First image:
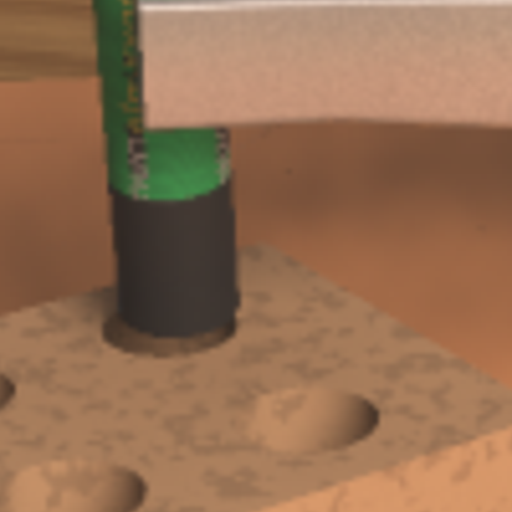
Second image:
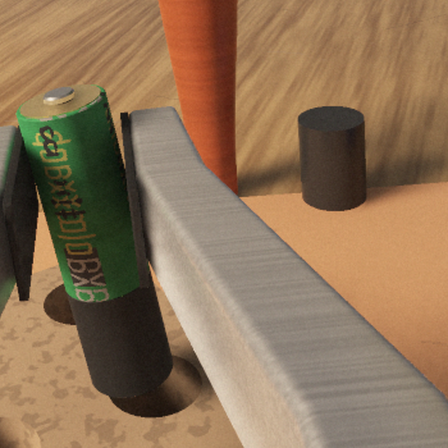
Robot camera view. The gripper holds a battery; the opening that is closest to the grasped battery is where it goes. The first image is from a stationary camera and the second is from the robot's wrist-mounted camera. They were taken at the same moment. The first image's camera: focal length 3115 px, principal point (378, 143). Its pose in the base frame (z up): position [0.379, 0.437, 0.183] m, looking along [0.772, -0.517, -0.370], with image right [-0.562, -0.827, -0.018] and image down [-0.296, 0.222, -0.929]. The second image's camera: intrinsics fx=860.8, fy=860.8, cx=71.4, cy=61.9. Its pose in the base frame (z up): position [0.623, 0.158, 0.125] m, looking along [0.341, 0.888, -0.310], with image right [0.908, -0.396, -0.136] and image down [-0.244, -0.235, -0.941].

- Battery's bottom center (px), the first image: (179, 308)
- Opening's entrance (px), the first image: (169, 327)
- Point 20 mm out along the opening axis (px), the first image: (162, 172)
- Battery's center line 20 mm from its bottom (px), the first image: (168, 159)
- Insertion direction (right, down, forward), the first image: [0.02, 0.93, 0.37]
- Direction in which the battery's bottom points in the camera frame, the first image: [0.03, 0.88, 0.47]
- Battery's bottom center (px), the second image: (132, 371)
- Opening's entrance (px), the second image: (154, 384)
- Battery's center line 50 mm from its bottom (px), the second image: (60, 100)
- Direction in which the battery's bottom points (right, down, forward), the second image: [0.24, 0.93, 0.27]
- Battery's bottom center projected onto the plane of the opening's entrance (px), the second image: (135, 390)
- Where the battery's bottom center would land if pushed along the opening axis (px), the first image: (181, 338)
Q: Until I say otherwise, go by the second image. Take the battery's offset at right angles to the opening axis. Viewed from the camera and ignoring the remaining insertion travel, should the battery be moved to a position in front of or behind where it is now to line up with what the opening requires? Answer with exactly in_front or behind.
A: behind
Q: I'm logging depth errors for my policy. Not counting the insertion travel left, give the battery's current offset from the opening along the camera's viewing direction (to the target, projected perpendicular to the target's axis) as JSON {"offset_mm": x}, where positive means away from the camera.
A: {"offset_mm": -0.9}
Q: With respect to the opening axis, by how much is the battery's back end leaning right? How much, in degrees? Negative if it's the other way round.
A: -6
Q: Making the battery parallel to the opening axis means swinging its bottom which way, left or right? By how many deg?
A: Left, 6°
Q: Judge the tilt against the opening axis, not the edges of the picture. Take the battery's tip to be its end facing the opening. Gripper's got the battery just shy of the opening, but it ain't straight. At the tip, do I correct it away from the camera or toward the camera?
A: Away
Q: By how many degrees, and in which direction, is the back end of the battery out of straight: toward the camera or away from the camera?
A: 2°, away from the camera
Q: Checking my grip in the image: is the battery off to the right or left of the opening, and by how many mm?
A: Left, 3.4 mm
